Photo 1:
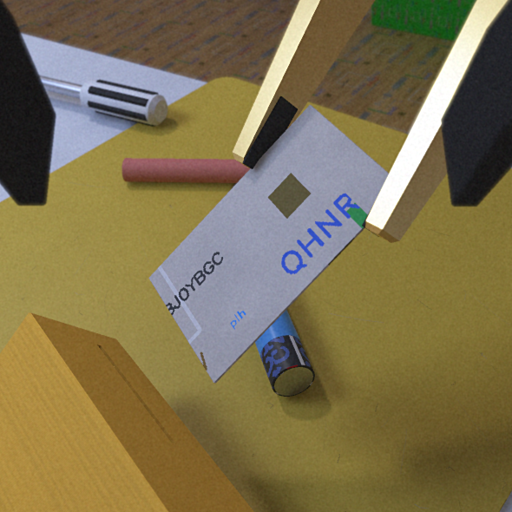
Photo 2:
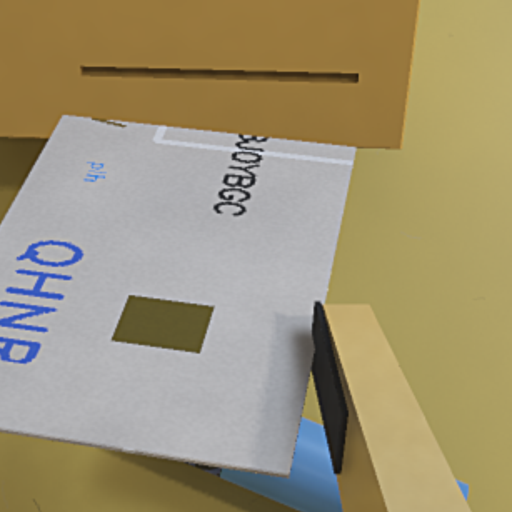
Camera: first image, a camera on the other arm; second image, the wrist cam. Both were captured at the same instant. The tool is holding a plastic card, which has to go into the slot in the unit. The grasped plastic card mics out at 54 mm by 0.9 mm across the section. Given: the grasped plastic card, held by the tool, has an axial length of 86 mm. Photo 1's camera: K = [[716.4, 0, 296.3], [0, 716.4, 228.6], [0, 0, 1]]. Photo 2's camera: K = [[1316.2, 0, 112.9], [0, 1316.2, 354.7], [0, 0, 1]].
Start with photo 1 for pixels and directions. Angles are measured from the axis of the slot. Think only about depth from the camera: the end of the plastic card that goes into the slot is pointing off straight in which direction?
Away from the camera
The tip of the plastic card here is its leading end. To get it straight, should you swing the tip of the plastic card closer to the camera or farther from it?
closer
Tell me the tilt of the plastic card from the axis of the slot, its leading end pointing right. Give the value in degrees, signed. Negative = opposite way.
-8
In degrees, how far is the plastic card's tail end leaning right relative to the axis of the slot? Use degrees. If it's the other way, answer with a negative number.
8
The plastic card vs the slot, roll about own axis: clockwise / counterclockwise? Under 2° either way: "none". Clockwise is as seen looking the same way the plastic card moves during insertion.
none
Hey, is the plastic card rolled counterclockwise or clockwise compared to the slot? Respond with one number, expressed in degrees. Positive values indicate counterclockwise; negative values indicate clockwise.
-1
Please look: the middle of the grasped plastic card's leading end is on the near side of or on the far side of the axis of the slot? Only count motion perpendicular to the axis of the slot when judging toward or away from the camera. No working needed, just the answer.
near side
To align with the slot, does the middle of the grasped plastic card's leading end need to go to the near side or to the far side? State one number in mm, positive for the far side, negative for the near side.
1.4
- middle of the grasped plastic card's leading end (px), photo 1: (179, 327)
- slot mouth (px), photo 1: (133, 390)
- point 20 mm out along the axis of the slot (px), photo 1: (166, 343)
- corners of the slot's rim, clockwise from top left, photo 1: (97, 344), (101, 346), (175, 443), (171, 442)
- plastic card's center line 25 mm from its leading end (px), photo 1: (229, 274)
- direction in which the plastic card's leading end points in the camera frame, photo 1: [-0.69, 0.72, 0.10]
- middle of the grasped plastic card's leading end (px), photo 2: (206, 132)
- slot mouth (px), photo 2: (218, 74)
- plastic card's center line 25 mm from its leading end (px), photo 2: (178, 204)
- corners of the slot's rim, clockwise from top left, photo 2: (81, 66), (357, 73), (356, 83), (82, 76)
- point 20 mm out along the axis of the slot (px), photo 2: (214, 118)
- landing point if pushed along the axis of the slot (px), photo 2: (212, 70)
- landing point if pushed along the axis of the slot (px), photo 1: (133, 392)
